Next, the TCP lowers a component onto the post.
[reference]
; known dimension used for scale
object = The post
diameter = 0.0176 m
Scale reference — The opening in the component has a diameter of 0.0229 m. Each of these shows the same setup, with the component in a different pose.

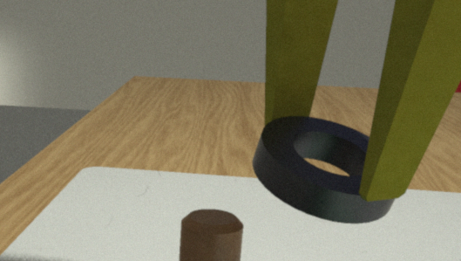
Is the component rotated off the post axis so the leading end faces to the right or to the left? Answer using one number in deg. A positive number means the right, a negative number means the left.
-12

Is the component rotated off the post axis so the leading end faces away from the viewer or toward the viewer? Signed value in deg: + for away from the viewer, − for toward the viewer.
15

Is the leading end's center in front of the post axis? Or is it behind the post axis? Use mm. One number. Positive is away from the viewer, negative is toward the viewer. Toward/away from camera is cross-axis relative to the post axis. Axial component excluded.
14.6

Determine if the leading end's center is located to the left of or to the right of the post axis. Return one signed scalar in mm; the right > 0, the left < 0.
29.3

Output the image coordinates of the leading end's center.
[320, 180]

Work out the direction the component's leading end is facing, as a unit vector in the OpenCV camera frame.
[-0.18, 0.79, 0.59]

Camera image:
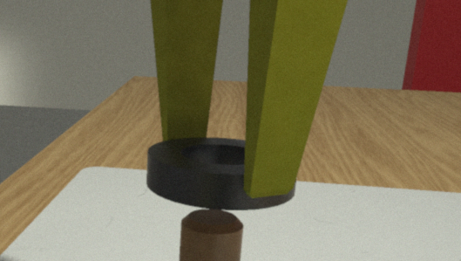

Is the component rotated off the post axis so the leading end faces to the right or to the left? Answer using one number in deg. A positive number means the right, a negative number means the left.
0

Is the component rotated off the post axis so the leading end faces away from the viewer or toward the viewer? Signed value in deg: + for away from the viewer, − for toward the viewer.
0

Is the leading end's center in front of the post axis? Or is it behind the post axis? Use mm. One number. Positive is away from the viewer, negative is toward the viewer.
1.3

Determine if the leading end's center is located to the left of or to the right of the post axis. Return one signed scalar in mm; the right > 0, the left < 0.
1.4

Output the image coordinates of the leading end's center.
[219, 186]

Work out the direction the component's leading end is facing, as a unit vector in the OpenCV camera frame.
[-0.04, 0.94, 0.33]

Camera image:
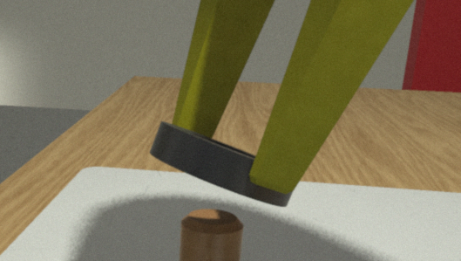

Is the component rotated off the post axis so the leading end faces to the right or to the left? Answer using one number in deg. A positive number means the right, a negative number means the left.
-18

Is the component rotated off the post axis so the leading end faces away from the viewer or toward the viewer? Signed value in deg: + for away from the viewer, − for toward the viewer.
-11

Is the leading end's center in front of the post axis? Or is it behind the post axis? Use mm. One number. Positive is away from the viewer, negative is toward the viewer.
3.0

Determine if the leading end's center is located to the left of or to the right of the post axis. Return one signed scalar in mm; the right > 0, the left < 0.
0.6

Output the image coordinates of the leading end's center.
[217, 179]

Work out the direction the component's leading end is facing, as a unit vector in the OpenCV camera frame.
[-0.35, 0.92, 0.17]

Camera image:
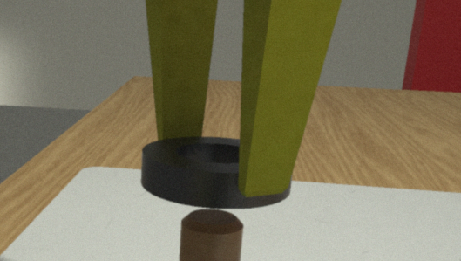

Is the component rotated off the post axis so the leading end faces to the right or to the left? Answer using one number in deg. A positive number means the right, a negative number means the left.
0

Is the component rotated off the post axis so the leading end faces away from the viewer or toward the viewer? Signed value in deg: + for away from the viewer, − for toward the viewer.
0

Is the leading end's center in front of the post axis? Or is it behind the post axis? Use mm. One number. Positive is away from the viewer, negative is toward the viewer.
0.0

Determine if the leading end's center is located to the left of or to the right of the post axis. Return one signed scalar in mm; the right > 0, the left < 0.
0.0

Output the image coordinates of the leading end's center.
[214, 185]

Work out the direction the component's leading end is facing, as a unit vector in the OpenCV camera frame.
[-0.03, 0.94, 0.33]
